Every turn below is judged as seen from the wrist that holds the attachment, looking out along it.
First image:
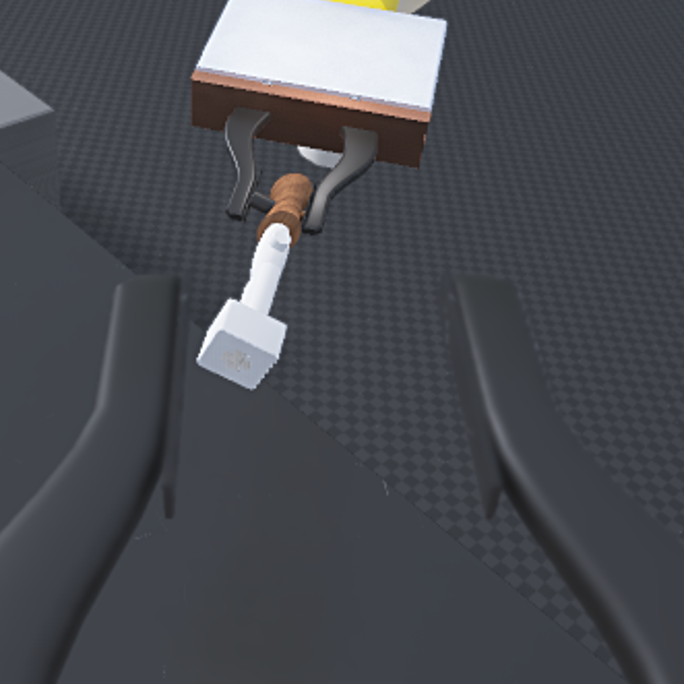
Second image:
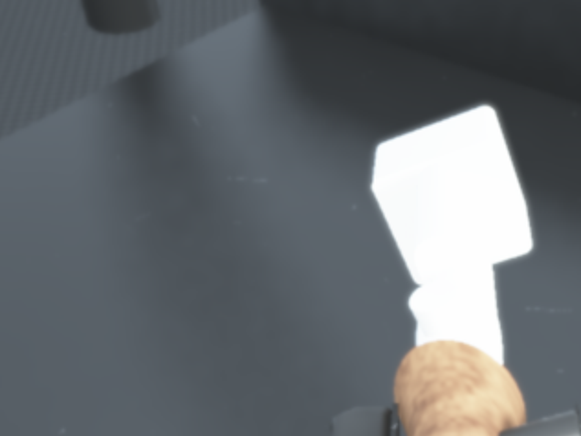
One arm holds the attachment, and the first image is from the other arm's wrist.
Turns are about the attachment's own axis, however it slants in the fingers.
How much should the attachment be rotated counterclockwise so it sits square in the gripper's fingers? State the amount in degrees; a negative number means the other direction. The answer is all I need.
-21

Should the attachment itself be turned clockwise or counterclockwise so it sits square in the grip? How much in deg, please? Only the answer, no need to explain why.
clockwise, 21°
